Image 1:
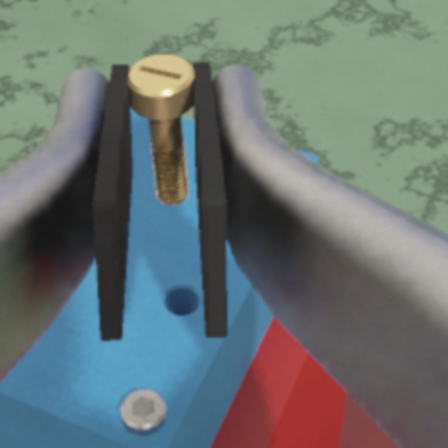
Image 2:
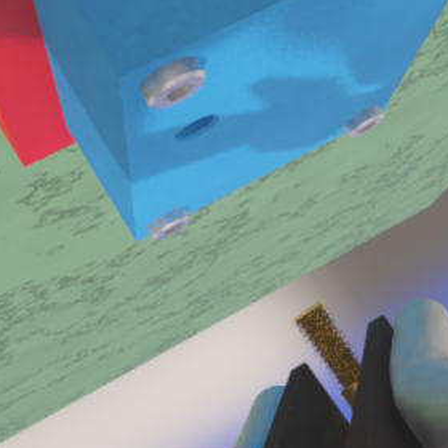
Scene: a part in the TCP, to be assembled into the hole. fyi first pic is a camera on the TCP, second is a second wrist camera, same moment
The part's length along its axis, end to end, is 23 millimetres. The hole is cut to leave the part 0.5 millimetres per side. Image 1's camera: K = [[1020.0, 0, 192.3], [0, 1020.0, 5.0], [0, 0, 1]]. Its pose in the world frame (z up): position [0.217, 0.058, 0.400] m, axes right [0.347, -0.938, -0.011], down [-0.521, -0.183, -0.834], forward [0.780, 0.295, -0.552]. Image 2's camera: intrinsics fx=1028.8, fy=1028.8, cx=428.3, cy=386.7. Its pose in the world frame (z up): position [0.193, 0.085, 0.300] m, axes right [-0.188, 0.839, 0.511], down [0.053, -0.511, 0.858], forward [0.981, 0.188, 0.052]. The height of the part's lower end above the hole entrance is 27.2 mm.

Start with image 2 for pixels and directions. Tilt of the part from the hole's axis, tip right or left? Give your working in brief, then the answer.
Tip at [307, 311]
10 mm back along its center line: [352, 377]
If it were straight, that would be at [348, 379]
The difference has a component of 4.5 px right
At about 7.96 px/mm, that's 4.5 / 7.96 = 0.6 mm
Its rear end leans asin(0.6 / 10) = 3° that way, so its tip points left
Answer: Left
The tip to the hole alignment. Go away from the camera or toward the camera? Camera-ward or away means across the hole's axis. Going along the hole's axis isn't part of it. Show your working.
Image 2: tip at [307, 311], hole at [196, 128]
Image 1: tip at [172, 194], hole at [181, 299]
Let g be the gap along the axis, d the offset away from image 2's camera, and s the offset to the right in image 2
s ≈ 0.2 mm
In image 2 it looks 25.4 mm out along the axis: 0.96 g + 0.26 d = 25.4
In image 1 it looks 15.4 mm out along the axis: 0.65 g + 0.74 d + 0.19 s = 15.4
Solving: g = 27.3 mm, d = -3.3 mm
Answer: Away
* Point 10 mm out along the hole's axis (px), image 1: [180, 258]
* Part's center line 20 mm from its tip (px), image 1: [161, 90]
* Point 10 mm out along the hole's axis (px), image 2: [237, 197]
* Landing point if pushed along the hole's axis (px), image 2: [194, 122]
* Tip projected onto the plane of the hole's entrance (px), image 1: [176, 314]
